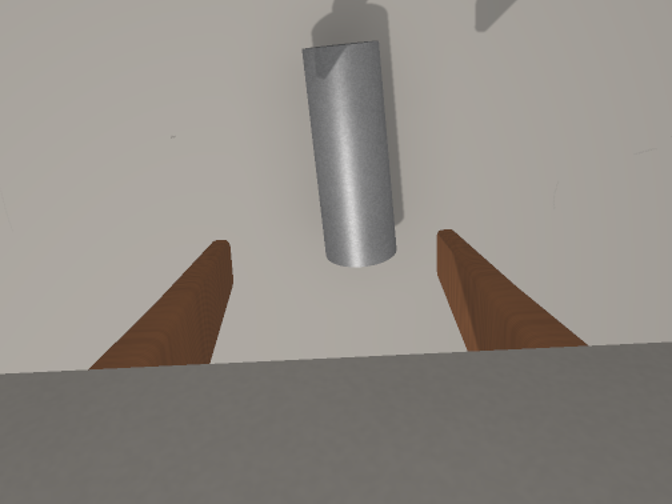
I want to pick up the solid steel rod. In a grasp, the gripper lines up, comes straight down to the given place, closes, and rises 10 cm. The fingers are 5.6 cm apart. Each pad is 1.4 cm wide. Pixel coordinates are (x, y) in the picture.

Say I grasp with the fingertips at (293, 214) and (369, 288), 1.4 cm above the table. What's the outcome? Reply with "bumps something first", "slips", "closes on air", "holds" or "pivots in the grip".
slips
